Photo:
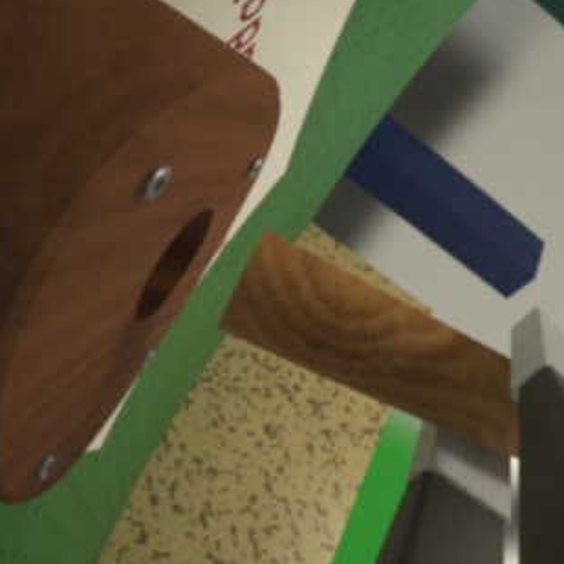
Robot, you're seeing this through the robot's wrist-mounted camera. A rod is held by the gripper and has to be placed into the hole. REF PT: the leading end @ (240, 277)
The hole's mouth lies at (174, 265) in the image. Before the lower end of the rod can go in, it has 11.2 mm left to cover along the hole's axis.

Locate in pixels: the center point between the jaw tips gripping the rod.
(510, 390)

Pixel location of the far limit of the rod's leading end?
(240, 280)

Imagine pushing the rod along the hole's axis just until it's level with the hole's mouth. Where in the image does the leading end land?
(187, 240)

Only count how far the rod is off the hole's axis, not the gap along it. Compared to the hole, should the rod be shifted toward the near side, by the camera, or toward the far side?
Toward the far side, 2.3 mm.

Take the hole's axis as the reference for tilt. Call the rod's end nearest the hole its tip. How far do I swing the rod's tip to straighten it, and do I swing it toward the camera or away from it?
5.5°, away from the camera

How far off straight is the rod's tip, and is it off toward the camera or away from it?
5.5°, toward the camera

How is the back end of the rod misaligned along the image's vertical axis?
Tilted up

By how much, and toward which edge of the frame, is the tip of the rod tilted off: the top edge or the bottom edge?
8.3° toward the bottom edge
